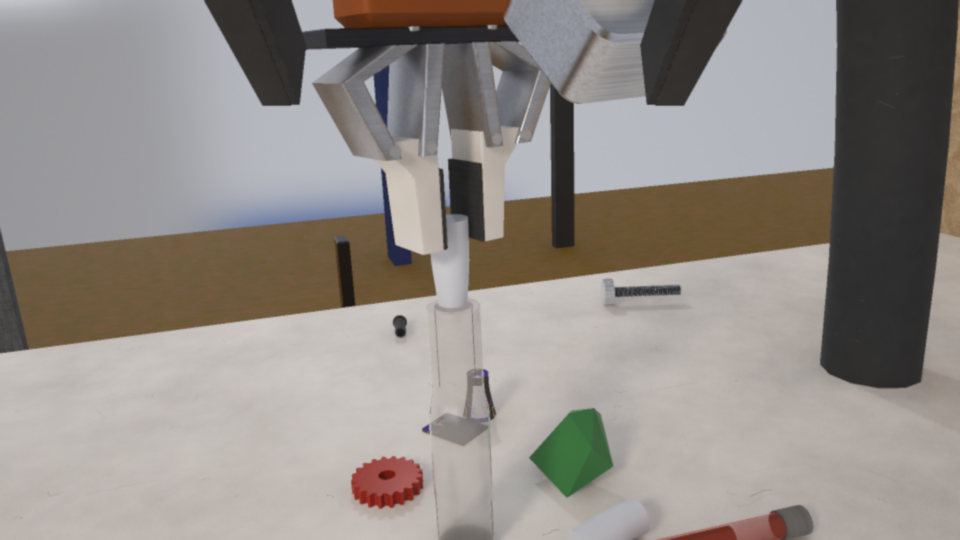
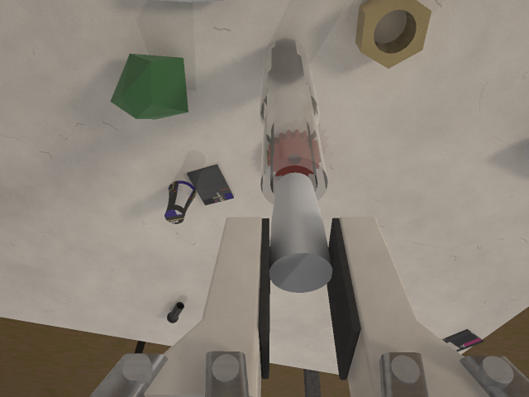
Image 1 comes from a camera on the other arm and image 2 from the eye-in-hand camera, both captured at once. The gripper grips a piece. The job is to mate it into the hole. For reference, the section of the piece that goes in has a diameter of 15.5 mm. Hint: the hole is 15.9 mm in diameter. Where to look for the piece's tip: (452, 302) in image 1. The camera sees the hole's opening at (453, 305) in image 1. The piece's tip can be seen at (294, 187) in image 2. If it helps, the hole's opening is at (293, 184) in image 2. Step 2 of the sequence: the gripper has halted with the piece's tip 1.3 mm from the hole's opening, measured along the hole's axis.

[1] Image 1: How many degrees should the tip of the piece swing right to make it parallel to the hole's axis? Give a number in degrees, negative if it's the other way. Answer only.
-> 0
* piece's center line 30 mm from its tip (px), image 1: (448, 232)
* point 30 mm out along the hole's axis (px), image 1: (449, 235)
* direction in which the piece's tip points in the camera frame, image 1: [0.05, 0.96, 0.28]
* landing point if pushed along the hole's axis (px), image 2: (294, 185)
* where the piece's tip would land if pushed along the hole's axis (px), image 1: (453, 305)
